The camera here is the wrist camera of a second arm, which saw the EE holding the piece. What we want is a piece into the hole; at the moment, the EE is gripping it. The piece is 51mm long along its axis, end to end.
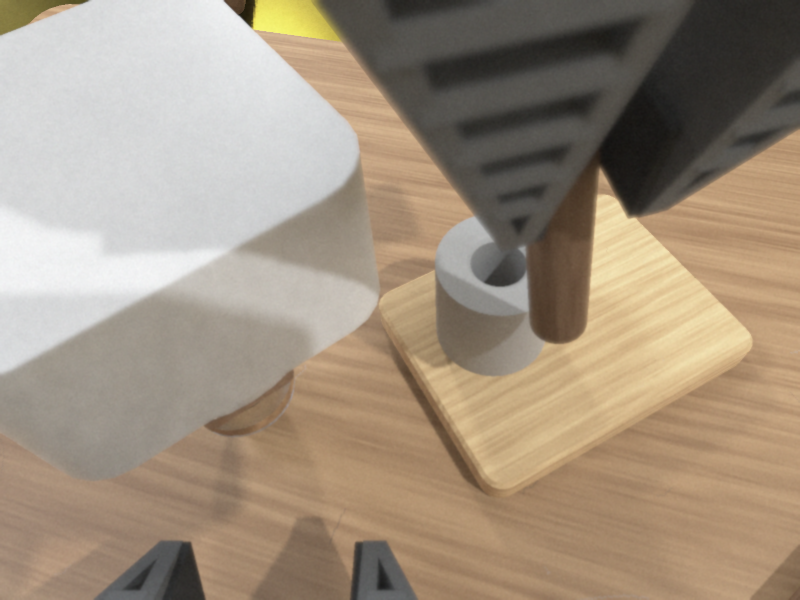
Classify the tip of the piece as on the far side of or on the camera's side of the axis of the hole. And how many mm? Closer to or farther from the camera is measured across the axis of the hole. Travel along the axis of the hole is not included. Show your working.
Bottom at (558, 320), hole at (498, 261)
Gap along the axis ≈ 10.2 mm
Pushed straight in, it lands at (549, 350)
Its miss has a component of 78.1 px towards the camera
Scale that way ≈ 4.5 px/mm
Offset = 78.1 / 4.5 = 17.4 mm
So: camera's side, 17.4 mm
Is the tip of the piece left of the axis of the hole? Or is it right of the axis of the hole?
right
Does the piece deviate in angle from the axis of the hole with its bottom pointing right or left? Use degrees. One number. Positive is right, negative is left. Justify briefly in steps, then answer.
Bottom at (558, 320)
20 mm back along its center line: (559, 239)
If it were straight, that would be at (580, 242)
The difference has a component of 21.6 px left
At about 7.53 px/mm, that's 21.6 / 7.53 = 2.9 mm
Its tail end leans asin(2.9 / 20) = 8° that way, so its bottom points right
So: +8
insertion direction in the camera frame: [0.05, 0.55, 0.83]
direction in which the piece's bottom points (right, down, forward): [0.19, 0.58, 0.79]
